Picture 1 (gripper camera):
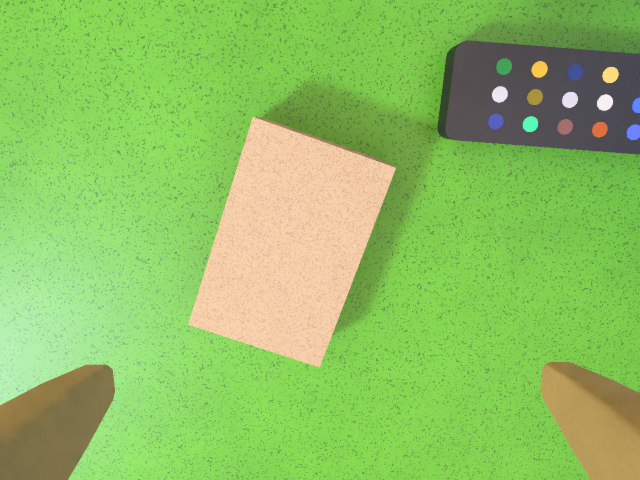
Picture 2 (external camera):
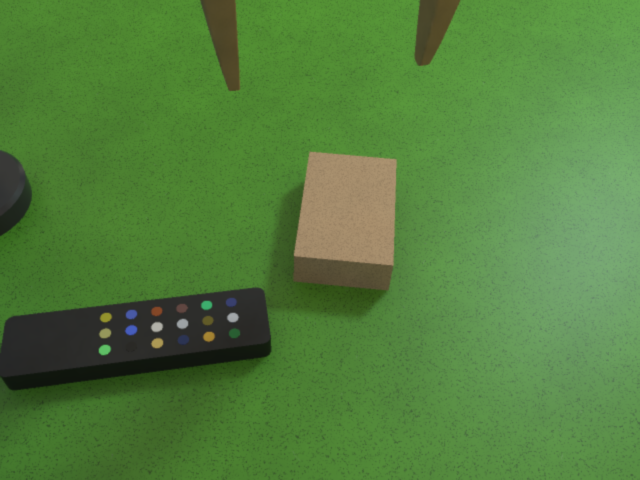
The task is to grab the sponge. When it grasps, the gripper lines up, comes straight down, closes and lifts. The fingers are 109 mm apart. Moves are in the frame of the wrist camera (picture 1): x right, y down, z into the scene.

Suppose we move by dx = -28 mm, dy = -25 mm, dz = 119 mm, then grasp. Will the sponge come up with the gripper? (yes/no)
yes

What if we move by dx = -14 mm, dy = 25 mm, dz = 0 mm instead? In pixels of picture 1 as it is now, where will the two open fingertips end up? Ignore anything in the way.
(58, 476) and (485, 475)

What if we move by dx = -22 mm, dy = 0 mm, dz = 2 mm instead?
(32, 379) and (452, 377)

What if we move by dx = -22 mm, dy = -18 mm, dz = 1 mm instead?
(30, 311) and (454, 308)

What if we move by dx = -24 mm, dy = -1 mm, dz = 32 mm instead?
(80, 350) and (423, 348)
